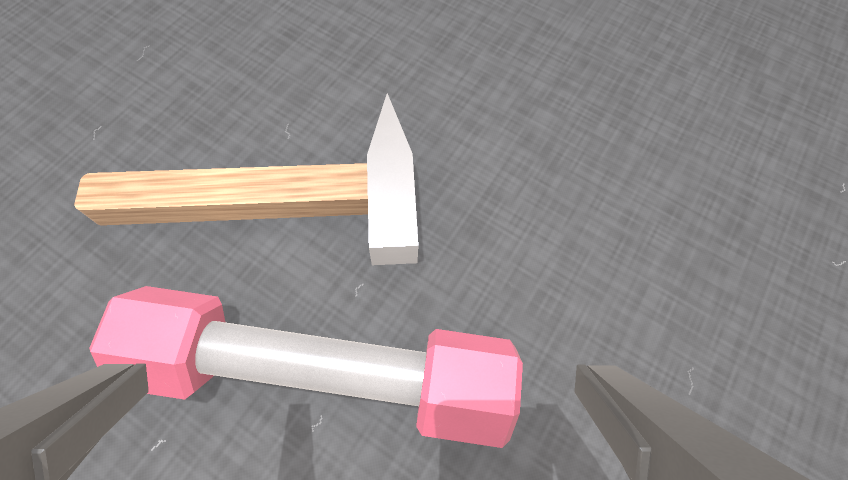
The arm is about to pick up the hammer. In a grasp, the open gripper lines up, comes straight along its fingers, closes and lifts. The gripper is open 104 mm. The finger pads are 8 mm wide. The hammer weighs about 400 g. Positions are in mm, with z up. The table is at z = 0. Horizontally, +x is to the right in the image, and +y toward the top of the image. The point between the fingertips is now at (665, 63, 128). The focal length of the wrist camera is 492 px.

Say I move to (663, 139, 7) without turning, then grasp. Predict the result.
A finger catches its edge, and pushes it aside.

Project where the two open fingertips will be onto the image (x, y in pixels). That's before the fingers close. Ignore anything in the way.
(284, 263) and (481, 265)

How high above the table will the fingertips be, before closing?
7 mm

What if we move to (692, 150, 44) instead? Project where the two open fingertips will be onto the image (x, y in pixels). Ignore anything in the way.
(331, 212) and (551, 215)
